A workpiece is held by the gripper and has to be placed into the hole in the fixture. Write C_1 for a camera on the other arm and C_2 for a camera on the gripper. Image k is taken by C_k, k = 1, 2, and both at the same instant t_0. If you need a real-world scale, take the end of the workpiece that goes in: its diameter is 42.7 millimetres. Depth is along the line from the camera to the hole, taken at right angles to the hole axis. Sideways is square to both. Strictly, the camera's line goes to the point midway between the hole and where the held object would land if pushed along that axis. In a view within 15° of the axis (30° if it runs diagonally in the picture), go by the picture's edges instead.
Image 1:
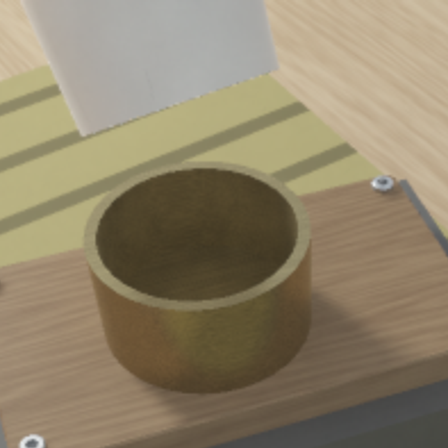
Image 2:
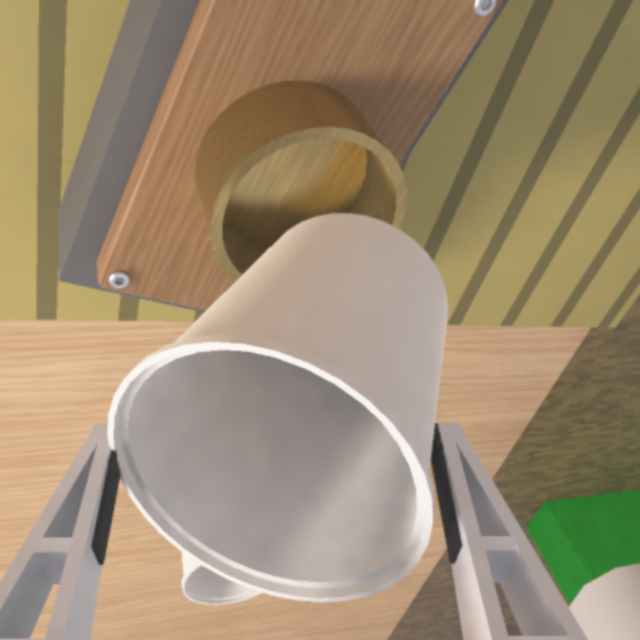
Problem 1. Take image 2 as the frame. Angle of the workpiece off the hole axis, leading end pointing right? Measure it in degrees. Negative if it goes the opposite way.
26
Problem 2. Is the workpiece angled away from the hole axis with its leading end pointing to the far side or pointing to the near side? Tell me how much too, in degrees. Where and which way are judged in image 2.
24° to the far side
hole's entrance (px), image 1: (197, 231)
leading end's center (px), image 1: (180, 102)
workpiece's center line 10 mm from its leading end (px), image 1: (163, 50)
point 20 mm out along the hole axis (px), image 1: (187, 155)
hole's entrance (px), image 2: (311, 221)
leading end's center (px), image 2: (350, 302)
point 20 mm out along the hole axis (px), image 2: (334, 268)
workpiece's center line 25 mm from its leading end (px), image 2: (319, 365)
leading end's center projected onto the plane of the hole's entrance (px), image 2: (311, 222)
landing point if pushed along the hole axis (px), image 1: (197, 231)
